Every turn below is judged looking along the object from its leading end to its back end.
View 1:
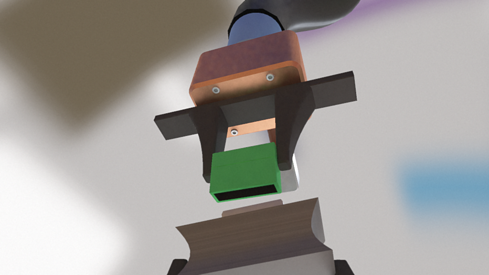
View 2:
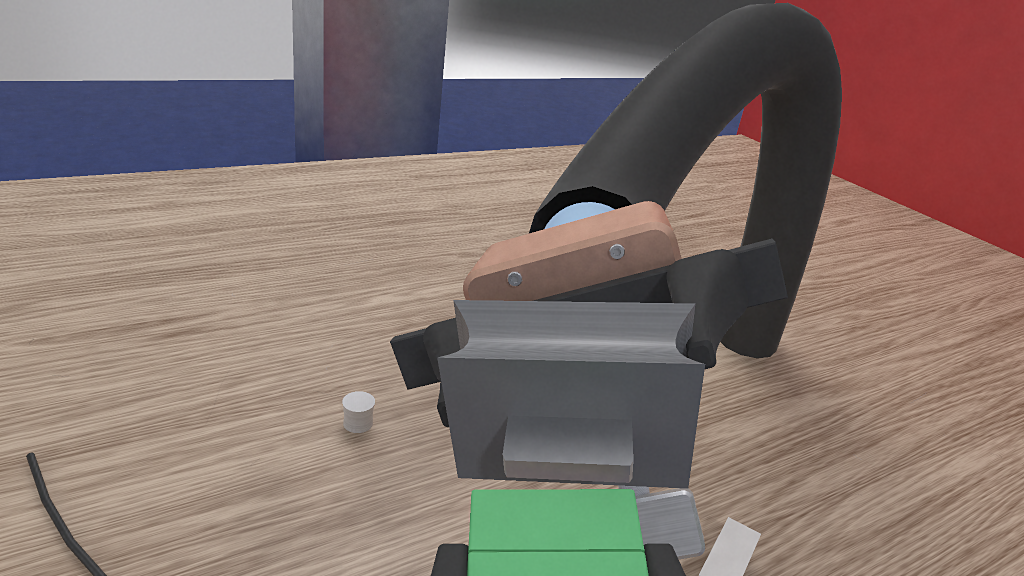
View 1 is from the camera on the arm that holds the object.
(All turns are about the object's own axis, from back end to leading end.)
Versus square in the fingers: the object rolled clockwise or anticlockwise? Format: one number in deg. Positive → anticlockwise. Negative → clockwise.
-15
